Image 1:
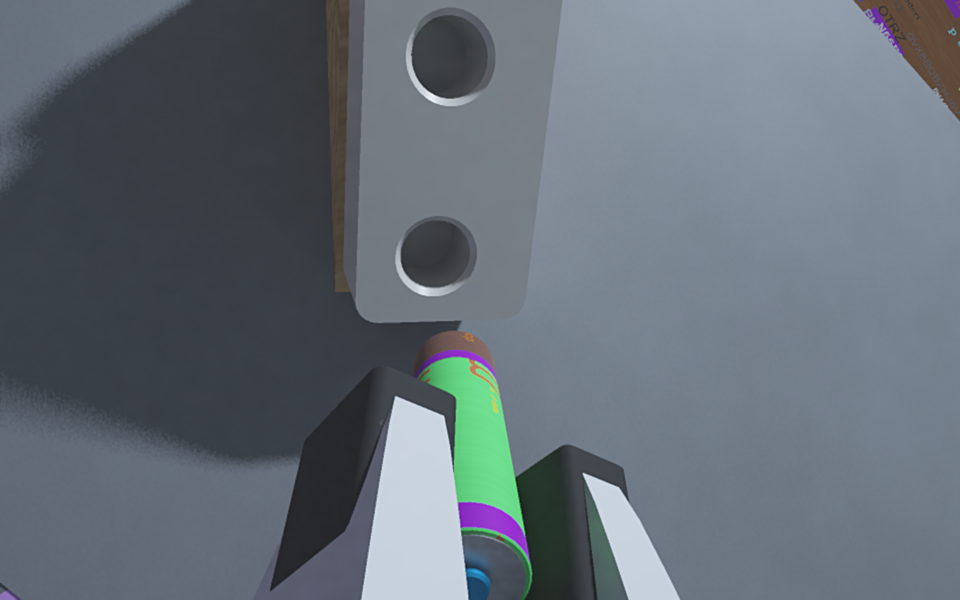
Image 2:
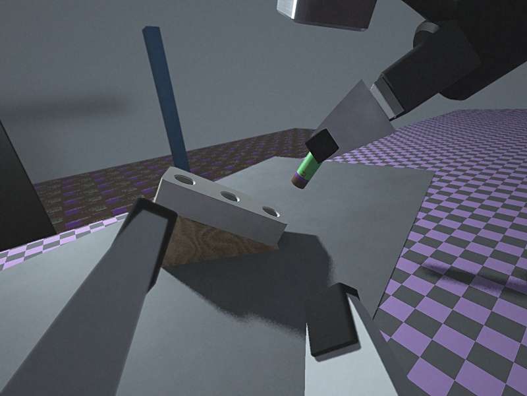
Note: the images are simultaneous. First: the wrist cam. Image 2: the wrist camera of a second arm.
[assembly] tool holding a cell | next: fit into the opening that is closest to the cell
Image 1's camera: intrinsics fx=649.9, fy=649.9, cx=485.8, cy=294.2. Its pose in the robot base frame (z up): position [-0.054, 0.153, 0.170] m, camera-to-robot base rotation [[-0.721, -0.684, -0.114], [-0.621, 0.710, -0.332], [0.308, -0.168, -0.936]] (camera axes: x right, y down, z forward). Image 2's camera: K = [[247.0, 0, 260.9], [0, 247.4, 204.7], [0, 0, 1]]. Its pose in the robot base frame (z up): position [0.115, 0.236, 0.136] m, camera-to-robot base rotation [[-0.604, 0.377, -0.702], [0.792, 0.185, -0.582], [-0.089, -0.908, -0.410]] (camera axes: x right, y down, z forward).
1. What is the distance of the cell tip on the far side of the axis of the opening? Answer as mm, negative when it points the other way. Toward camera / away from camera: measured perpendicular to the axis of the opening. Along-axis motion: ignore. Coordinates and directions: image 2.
-1
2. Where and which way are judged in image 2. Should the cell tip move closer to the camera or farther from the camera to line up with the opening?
farther
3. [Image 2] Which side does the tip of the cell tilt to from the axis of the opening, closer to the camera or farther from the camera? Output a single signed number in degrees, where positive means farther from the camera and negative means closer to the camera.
+12
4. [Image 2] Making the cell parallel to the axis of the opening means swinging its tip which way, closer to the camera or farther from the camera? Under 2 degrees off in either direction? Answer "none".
closer
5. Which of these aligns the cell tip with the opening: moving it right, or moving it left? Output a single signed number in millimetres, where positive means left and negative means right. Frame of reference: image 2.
+11
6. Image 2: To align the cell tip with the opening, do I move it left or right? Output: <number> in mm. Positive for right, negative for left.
-11
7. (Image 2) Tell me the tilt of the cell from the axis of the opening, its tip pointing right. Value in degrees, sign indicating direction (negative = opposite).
-6
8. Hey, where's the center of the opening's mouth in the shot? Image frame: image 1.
(437, 256)
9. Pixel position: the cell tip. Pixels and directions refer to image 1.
(453, 366)
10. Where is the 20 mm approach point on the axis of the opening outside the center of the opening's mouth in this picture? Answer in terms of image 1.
(460, 286)
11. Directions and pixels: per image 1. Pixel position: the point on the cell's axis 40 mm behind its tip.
(462, 519)
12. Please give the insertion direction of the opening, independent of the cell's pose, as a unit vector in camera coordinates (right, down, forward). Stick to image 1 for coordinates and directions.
[-0.30, -0.35, 0.89]
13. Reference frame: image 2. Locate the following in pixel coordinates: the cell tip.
(297, 184)
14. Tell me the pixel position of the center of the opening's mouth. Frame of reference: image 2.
(270, 211)
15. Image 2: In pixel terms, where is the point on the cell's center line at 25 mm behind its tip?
(312, 161)
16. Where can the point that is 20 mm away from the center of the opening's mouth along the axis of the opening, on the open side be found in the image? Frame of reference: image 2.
(279, 193)
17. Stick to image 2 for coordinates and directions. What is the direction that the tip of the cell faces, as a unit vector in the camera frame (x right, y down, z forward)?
[-0.46, 0.73, 0.51]
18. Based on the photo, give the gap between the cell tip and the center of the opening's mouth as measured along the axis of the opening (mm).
35 mm
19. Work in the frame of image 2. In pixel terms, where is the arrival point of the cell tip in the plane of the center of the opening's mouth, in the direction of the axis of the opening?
(280, 216)
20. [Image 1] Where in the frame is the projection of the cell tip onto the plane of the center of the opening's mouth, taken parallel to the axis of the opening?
(414, 297)
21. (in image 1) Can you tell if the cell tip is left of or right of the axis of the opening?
left
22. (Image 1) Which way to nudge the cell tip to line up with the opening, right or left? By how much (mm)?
right, 6 mm
